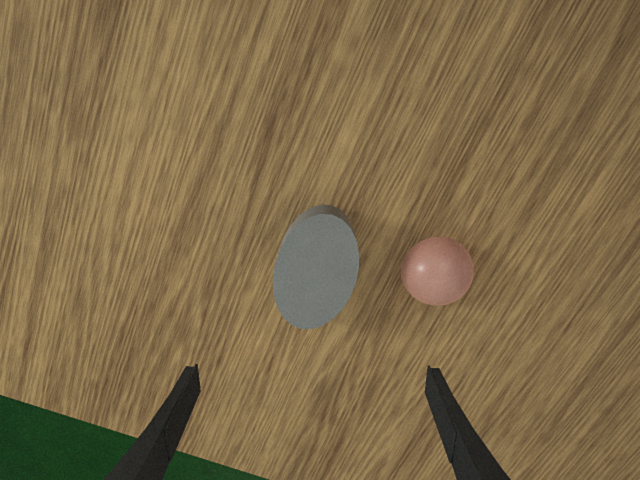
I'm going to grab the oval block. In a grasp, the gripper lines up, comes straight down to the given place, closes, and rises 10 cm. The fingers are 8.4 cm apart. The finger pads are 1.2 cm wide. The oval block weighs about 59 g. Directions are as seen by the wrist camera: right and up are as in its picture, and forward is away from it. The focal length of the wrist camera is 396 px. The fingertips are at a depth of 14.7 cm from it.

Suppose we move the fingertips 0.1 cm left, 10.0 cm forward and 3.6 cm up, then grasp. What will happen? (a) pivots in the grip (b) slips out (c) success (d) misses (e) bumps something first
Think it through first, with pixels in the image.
Open fingertips: (246, 264) and (381, 265)
Their height above the table: 1.0 cm
Way in: clear.
The fingers overlap it by 1.2 cm from their tips.
Width at the pads: 5.0 cm
Once gripped, the pads press on it head-on.
Weight: about 59 g
Center of mass: (315, 267), 0.1 cm horizontally from the middle of where it's gripped
The pads can hold that.
Answer: c
